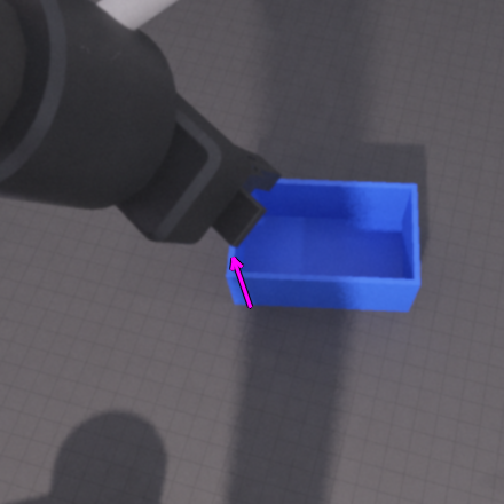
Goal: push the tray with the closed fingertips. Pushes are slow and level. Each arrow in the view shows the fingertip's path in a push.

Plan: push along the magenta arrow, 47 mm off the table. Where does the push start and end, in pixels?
From (250, 306) to (233, 258)

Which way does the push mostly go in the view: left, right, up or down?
up

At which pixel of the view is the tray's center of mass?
(323, 248)

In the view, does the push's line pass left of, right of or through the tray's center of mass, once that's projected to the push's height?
Left of it

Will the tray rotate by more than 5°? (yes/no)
yes
